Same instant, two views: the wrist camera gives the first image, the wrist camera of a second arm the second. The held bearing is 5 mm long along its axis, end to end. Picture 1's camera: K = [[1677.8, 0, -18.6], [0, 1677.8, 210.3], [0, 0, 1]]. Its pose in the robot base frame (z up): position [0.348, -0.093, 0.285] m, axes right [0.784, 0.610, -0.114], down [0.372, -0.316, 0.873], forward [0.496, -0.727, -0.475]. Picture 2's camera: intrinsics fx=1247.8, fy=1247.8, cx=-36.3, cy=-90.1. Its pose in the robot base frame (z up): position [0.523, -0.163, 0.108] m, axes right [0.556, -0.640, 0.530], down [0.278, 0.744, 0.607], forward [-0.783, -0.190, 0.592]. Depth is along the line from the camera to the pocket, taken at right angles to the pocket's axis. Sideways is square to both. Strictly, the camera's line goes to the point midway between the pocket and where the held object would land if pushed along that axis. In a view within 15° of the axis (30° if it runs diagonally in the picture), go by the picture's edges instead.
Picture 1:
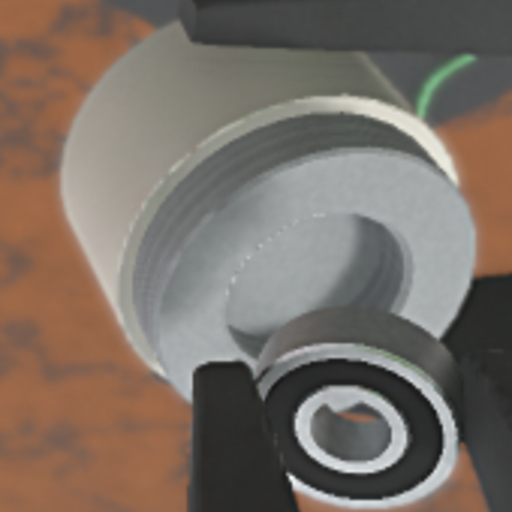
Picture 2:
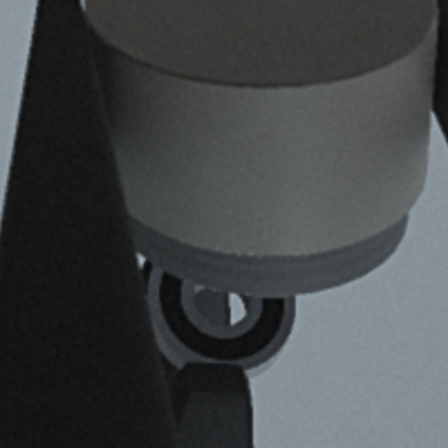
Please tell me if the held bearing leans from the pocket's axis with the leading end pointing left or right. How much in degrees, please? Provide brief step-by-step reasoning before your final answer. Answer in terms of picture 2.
Leading end at [221, 297]
10 mm back along its center line: [214, 324]
If it were straight, that would be at [222, 366]
The difference has a component of 8.0 px left
At about 8.78 px/mm, that's 8.0 / 8.78 = 0.9 mm
Its rear end leans asin(0.9 / 10) = 5° that way, so its leading end points right
Answer: 5° right

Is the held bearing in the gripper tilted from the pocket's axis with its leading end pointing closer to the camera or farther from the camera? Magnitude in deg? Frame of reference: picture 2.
32° closer

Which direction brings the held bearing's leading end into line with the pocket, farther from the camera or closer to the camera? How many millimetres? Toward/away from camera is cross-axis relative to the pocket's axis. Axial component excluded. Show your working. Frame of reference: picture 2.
Picture 2: leading end at [221, 297], pocket at [254, 201]
Picture 1: leading end at [359, 390], pocket at [318, 296]
Let g be the gap along the axis, d the offset away from picture 2's camera, and s the offset to the right in picture 2
s ≈ -3.6 mm
In picture 2 it looks 10.7 mm out along the axis: 0.81 g - 0.59 d - 0.01 s = 10.7
In picture 1 it looks -1.4 mm across the axis (right is positive): -0.92 d - 0.39 s = -1.4
Solving: g = 15.4 mm, d = 3.0 mm
Answer: 3.0 mm closer

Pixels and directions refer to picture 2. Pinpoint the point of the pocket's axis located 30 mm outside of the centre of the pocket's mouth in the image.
[254, 419]

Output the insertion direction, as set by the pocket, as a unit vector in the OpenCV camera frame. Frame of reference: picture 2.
[-0.09, -0.92, -0.39]

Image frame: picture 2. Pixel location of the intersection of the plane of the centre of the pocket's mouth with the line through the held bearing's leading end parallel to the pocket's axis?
[220, 182]

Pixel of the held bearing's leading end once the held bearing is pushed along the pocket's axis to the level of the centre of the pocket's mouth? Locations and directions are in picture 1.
[283, 274]

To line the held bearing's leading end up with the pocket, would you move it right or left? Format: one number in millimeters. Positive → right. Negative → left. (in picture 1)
1.5

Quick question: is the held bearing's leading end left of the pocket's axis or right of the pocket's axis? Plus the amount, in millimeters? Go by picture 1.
1.5 mm left

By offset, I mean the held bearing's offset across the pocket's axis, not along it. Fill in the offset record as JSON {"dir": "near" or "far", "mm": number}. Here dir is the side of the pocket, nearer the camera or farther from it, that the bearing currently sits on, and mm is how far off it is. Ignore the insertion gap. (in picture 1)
{"dir": "near", "mm": 4.5}

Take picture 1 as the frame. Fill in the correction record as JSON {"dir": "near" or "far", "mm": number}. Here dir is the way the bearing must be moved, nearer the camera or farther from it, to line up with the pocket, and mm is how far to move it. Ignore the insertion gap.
{"dir": "far", "mm": 4.5}
